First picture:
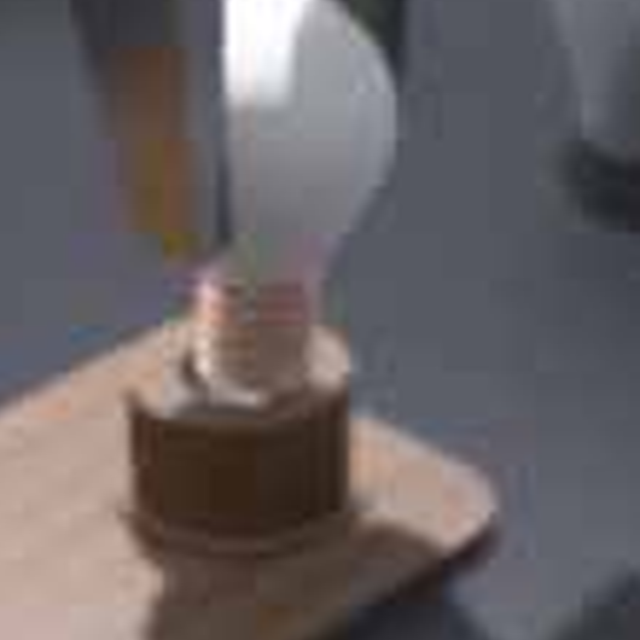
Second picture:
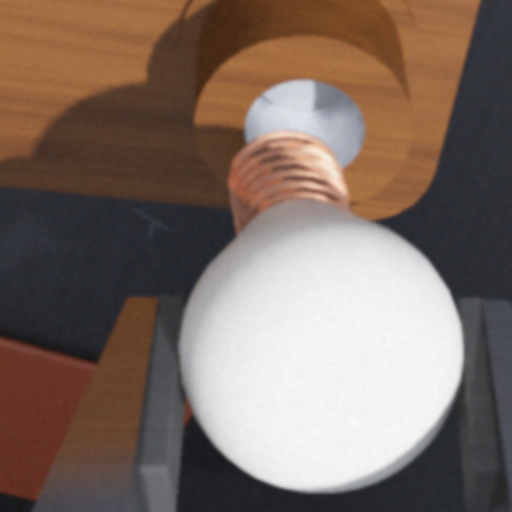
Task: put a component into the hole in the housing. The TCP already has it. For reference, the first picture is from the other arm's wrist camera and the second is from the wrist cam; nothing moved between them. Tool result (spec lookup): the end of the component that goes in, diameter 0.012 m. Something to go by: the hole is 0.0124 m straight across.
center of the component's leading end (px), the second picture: (284, 174)
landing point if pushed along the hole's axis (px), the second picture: (283, 161)
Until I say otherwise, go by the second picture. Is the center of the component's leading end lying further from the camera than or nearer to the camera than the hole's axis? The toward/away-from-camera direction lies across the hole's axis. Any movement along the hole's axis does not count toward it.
further
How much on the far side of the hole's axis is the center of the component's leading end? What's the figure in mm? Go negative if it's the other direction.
3.9
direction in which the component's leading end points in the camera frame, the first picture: [0.01, 0.86, 0.50]
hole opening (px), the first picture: (238, 368)
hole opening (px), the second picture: (305, 131)
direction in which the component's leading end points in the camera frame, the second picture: [-0.23, -0.73, 0.64]
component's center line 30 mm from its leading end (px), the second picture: (327, 376)
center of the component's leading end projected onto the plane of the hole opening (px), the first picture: (256, 390)
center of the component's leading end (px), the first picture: (256, 371)
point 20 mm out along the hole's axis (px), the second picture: (313, 260)
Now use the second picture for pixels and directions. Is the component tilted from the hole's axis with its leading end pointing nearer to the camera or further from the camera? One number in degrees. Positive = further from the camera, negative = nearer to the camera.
1
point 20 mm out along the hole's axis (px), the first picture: (233, 192)
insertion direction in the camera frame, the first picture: [0.05, 0.81, 0.58]
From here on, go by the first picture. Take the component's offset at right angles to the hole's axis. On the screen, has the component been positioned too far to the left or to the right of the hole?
It has been positioned too far to the right.
